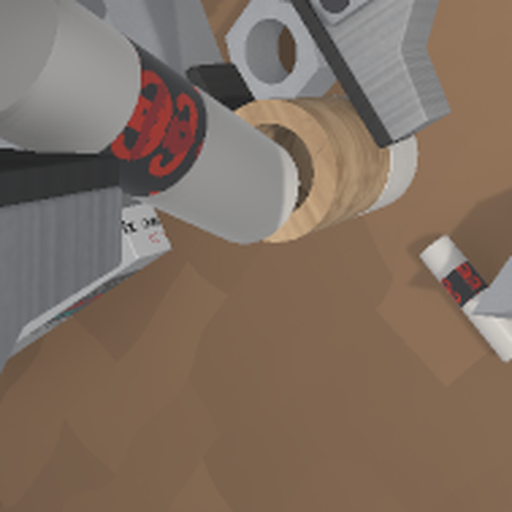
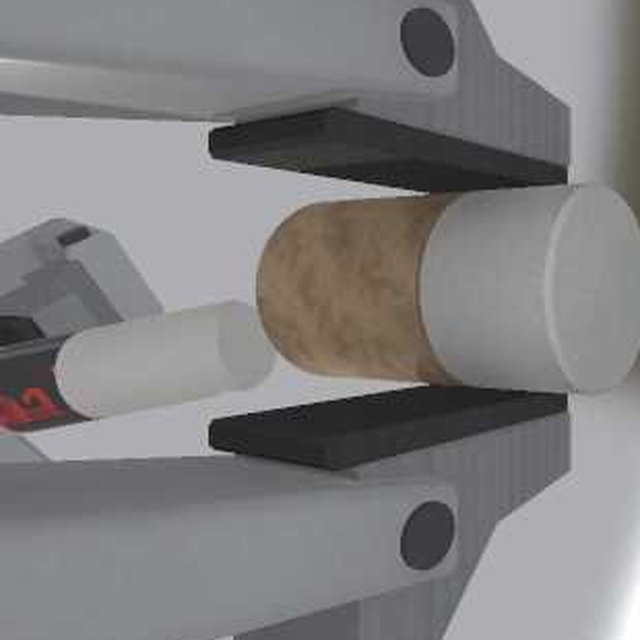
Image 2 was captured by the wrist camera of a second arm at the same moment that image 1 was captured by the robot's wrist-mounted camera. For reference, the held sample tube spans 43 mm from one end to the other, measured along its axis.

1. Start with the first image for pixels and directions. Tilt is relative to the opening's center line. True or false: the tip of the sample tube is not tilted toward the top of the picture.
True

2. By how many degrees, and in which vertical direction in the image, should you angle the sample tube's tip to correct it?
20.1° up

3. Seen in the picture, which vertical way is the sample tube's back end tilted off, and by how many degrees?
Up, 20.1°

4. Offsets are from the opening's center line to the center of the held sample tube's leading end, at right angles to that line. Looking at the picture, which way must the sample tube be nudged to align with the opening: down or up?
Up

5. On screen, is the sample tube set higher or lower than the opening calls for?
lower

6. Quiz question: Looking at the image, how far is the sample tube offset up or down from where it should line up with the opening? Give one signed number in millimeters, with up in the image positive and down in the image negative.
-2.1 mm

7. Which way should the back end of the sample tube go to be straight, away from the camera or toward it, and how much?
Away from the camera, 5.5 degrees.

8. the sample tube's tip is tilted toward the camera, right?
no

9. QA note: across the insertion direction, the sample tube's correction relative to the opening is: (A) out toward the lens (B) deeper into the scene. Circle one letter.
B

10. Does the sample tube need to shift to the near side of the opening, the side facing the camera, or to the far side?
far
